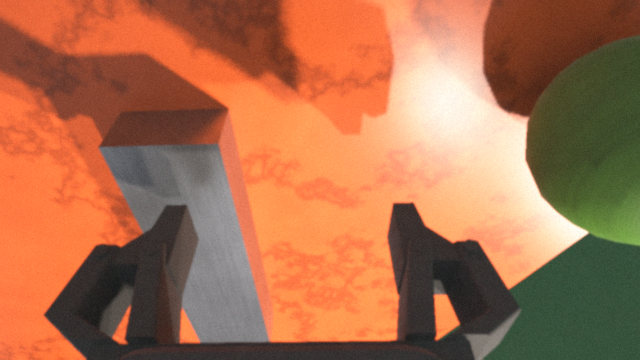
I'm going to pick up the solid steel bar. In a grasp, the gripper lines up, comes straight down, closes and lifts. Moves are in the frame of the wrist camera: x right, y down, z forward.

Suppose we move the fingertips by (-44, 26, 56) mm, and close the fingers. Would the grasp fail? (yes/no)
no
